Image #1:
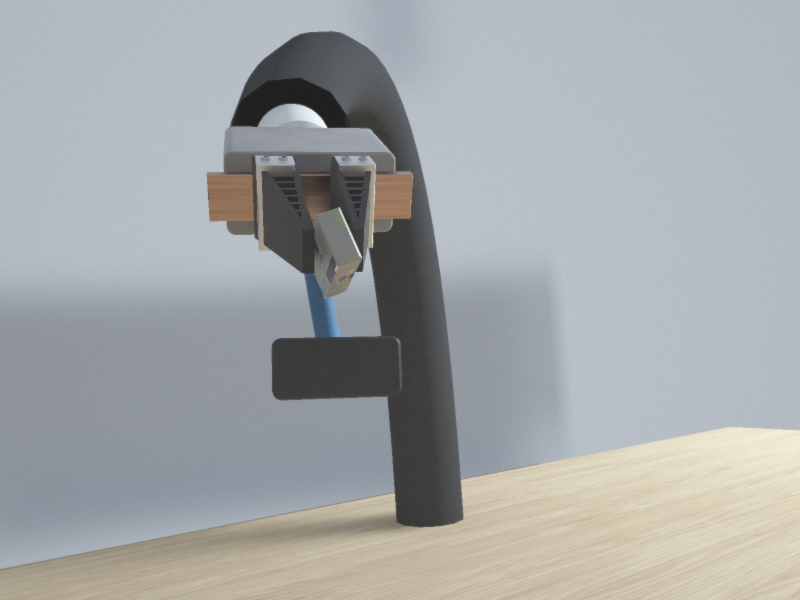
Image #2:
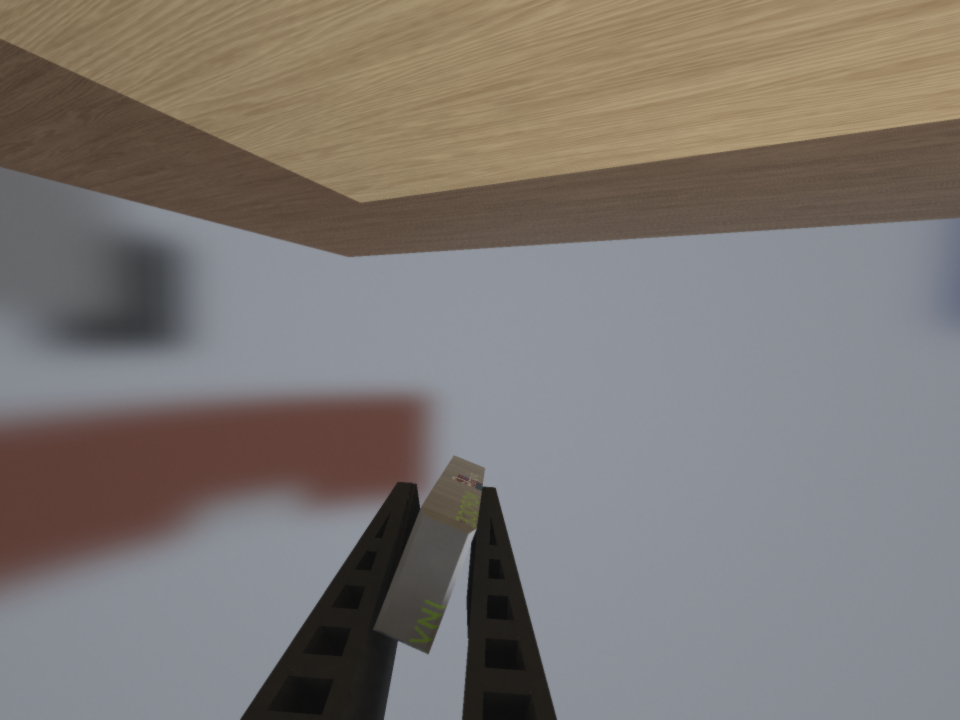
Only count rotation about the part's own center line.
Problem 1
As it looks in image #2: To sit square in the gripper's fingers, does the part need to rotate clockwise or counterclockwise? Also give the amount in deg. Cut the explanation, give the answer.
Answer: 19° counterclockwise
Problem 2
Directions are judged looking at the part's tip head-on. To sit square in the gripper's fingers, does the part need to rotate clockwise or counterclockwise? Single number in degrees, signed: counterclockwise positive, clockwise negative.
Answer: -19
